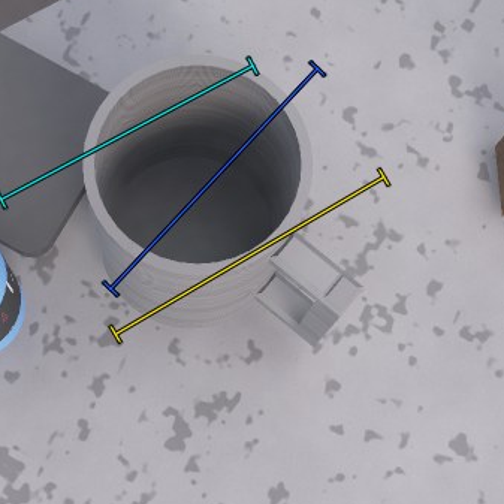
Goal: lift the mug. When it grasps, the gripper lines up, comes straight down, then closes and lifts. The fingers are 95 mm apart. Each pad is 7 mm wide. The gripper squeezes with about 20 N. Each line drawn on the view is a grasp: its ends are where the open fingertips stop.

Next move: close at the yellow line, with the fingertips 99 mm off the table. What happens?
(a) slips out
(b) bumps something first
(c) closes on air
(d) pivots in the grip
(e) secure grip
a
